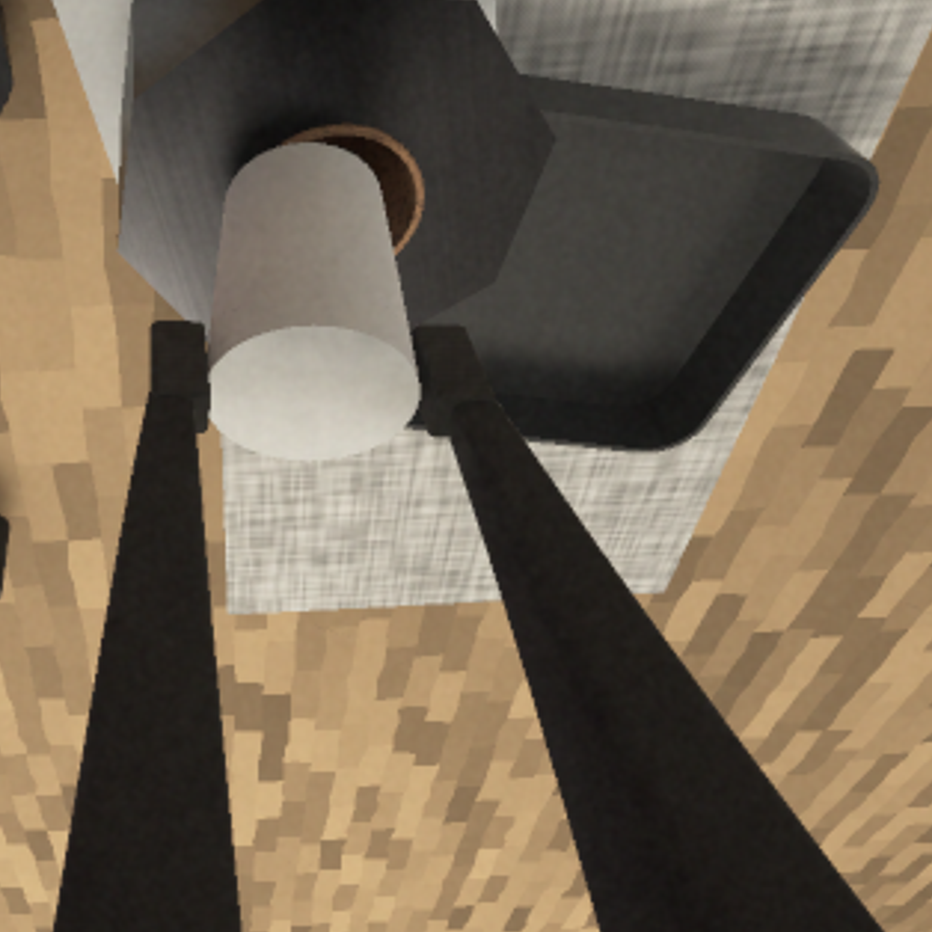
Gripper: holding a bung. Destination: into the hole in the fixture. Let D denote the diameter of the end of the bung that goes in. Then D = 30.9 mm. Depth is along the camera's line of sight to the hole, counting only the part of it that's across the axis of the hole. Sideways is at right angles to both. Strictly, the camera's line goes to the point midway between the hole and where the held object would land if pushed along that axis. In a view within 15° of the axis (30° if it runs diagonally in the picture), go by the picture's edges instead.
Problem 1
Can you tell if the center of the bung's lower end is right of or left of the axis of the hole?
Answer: Left
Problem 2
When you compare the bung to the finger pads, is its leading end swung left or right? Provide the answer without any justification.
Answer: Right
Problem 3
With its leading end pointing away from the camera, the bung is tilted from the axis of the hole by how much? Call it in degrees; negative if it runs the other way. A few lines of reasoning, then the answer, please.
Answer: Leading end at (302, 207)
30 mm back along its center line: (306, 324)
If it were straight, that would be at (327, 304)
The difference has a component of 15.4 px away from the camera
At about 4.79 px/mm, that's 15.4 / 4.79 = 3.2 mm
Its back end leans asin(3.2 / 30) = 6° that way, so its leading end points toward the camera
=> -6
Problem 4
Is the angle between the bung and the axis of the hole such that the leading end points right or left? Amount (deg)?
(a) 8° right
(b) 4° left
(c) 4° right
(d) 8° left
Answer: a
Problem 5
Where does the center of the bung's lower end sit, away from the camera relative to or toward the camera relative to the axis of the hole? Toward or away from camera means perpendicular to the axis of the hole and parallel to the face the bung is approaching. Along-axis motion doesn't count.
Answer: Toward
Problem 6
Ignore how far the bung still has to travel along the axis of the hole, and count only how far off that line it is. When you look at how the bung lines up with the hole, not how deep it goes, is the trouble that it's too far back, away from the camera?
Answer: No
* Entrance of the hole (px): (332, 211)
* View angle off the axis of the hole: 33°
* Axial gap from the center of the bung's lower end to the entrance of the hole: 3.8 mm
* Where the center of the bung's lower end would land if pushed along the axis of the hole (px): (299, 196)
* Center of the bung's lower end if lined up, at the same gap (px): (335, 222)
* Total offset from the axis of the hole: 7.3 mm
